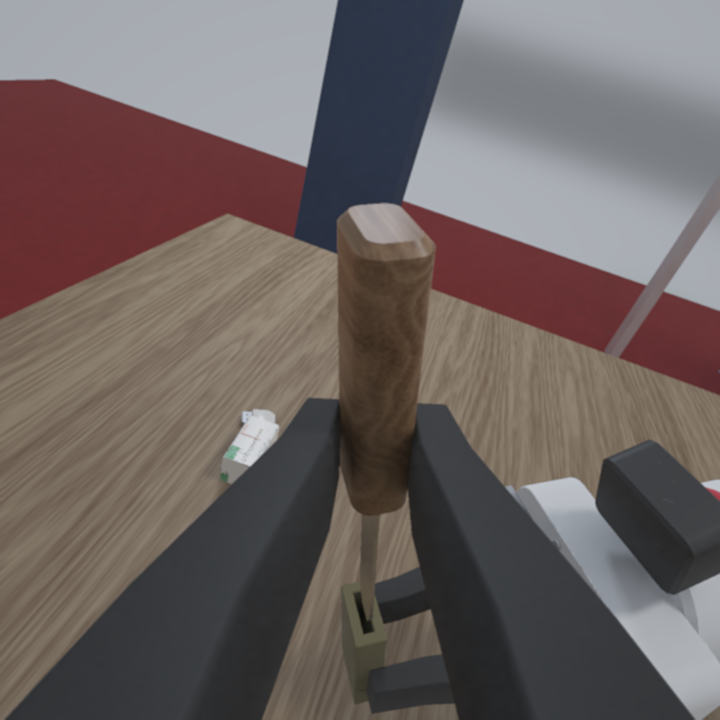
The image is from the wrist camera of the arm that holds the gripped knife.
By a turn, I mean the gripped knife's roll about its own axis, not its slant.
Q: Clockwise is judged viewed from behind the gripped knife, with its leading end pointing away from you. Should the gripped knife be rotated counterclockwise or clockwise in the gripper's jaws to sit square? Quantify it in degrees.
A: Clockwise, 17.4°
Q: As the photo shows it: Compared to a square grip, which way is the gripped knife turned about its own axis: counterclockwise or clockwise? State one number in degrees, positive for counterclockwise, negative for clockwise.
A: 17.4
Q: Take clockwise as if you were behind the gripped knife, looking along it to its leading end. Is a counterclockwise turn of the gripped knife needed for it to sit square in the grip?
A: No
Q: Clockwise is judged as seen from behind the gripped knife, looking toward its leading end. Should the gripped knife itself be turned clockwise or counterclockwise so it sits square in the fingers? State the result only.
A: Clockwise
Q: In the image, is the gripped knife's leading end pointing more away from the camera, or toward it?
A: Away
